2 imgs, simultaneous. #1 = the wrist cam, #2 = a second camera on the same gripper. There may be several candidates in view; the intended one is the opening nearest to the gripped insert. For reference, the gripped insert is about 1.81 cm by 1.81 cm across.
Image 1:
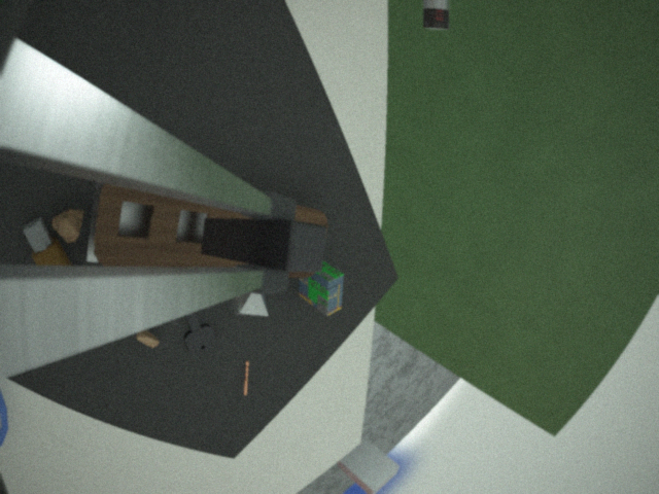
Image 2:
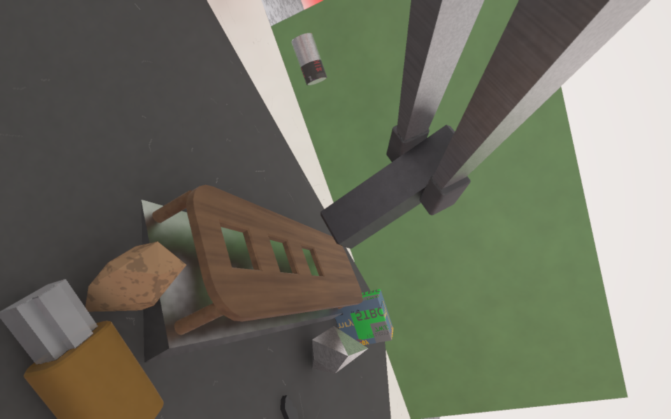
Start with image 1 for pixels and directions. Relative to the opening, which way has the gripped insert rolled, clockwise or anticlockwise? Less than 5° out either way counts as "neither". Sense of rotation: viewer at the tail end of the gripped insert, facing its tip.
neither

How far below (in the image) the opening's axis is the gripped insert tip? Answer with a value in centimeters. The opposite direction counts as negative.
0.01

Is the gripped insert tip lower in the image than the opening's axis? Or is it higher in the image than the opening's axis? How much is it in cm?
0.01 cm lower

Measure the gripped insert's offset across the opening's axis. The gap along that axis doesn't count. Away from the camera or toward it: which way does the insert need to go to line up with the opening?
toward

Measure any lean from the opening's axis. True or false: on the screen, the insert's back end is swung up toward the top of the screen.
True

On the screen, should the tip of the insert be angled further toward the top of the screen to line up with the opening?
Yes
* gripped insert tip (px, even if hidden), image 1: (216, 237)
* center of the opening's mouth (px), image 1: (192, 227)
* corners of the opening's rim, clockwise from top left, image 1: (181, 210), (209, 214), (204, 244), (176, 242)
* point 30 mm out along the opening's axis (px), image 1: (216, 237)
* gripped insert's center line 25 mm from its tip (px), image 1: (242, 240)
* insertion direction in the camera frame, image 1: [-0.72, -0.20, 0.67]
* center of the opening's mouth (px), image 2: (284, 254)
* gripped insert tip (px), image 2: (334, 232)
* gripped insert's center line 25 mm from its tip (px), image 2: (378, 202)
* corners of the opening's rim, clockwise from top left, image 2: (268, 235), (287, 240), (298, 273), (280, 271)
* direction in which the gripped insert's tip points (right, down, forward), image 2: [-0.81, 0.56, 0.16]
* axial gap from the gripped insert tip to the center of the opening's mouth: 2.73 cm
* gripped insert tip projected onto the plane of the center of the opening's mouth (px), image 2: (286, 256)
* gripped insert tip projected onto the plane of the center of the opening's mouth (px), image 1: (195, 229)

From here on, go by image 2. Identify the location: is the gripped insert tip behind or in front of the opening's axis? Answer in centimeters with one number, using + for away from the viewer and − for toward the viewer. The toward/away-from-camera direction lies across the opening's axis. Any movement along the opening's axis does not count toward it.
0.16
